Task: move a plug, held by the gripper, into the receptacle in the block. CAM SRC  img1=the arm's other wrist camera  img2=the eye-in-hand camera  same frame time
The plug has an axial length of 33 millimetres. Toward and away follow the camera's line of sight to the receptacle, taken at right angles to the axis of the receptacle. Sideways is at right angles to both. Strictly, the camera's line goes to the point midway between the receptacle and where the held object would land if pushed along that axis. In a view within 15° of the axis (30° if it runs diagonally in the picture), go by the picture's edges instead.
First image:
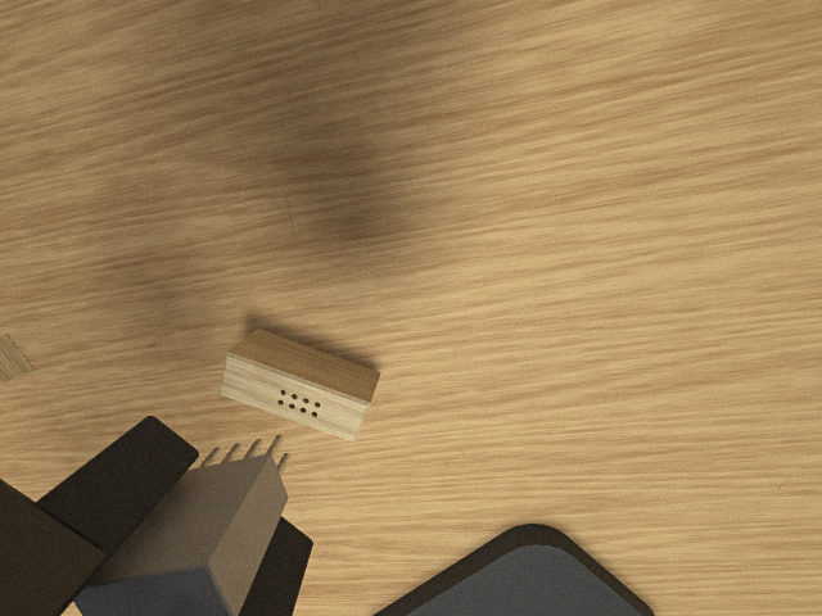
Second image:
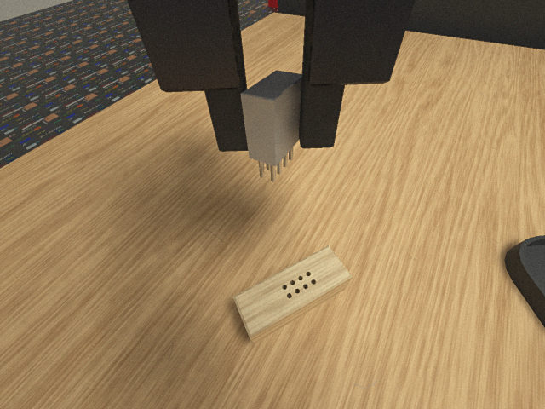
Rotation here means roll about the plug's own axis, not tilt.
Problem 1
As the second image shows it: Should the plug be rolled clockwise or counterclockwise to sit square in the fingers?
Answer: counterclockwise
